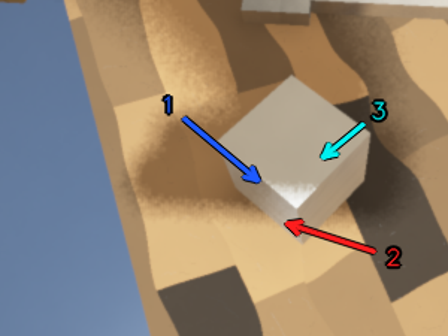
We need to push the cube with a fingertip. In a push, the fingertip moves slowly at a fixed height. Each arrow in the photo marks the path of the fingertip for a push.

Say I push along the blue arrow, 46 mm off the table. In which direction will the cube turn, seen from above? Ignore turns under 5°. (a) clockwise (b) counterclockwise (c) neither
b
